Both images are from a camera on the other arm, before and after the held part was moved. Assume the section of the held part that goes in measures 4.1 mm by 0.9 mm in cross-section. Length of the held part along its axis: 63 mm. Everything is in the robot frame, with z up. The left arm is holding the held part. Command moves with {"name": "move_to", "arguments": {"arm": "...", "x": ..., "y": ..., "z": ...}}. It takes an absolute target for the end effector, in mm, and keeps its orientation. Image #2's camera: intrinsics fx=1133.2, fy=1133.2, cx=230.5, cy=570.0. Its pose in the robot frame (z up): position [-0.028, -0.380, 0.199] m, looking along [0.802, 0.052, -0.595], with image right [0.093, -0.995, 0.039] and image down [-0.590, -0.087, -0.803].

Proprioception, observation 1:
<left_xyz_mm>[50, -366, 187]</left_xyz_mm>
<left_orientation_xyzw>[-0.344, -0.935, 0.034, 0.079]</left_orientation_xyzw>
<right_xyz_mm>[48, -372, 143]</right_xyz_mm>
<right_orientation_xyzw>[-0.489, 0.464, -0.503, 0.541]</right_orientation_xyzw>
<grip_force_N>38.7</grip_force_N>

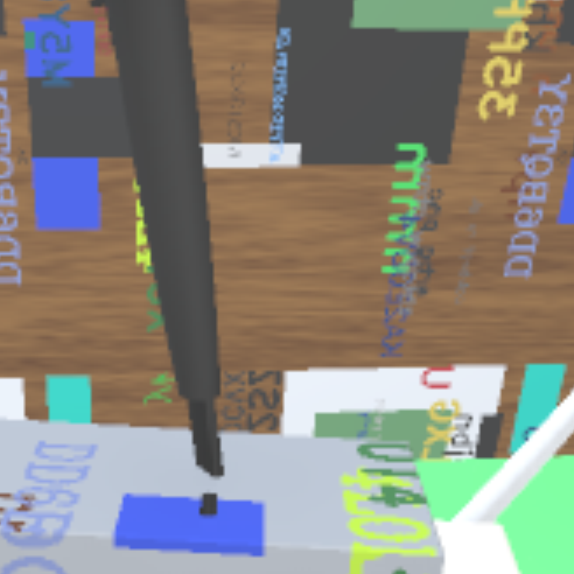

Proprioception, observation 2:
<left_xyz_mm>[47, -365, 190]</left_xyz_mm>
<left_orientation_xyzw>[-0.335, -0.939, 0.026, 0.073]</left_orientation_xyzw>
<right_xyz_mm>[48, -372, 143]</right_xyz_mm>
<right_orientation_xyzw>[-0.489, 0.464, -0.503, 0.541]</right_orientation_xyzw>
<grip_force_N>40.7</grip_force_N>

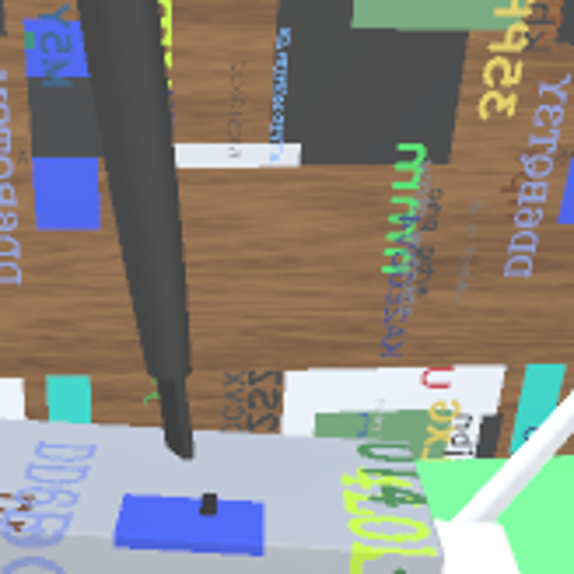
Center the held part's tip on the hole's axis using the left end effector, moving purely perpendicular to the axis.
{"name": "move_to", "arguments": {"arm": "left", "x": 46, "y": -367, "z": 190}}
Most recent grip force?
40.7 N
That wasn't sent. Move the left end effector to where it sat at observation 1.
{"name": "move_to", "arguments": {"arm": "left", "x": 50, "y": -366, "z": 187}}
